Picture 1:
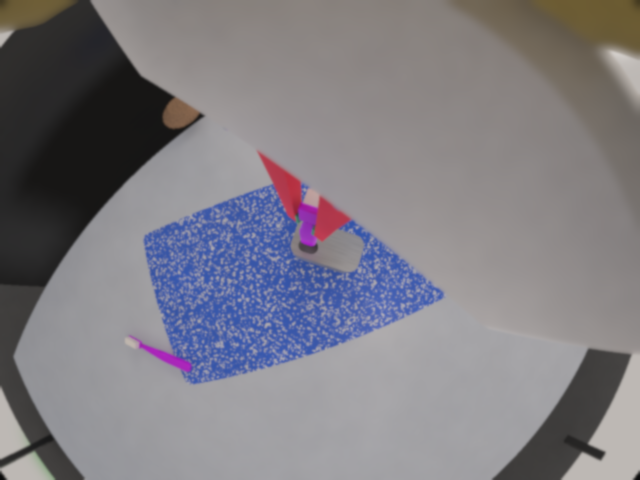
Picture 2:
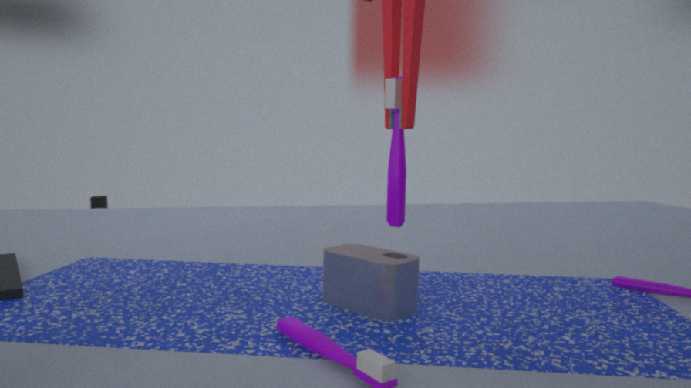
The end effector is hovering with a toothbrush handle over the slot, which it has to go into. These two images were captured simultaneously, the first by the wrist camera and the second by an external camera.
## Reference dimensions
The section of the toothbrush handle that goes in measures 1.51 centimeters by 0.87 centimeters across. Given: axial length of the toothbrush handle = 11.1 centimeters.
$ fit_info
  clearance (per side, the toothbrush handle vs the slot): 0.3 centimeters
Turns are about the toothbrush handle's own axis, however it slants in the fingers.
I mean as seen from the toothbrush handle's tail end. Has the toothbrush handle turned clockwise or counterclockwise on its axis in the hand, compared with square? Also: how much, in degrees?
19.4° counterclockwise
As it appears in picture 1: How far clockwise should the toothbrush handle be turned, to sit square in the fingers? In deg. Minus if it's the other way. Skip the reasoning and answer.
19.4
